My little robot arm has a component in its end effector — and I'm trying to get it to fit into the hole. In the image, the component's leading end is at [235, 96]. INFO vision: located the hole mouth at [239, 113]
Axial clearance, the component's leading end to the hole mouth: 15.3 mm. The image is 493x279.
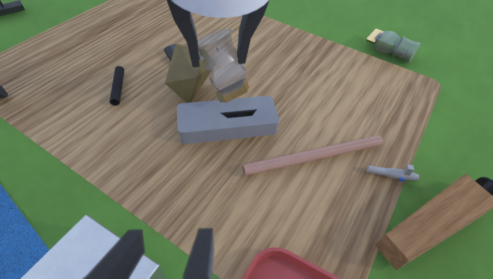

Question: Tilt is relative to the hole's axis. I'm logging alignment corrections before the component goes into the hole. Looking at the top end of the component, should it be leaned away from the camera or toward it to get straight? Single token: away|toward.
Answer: toward
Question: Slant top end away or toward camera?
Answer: toward
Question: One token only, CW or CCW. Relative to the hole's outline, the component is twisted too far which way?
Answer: CCW
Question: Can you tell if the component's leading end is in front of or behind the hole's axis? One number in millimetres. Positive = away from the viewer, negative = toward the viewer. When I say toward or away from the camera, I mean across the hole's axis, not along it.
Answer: 7.0
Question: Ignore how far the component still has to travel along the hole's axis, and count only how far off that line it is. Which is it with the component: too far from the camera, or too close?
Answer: Too far from the camera, 7.0 mm.
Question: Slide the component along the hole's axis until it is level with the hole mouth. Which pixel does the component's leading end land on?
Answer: [235, 108]
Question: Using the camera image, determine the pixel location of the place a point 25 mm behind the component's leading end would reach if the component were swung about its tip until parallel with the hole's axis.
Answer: [236, 74]
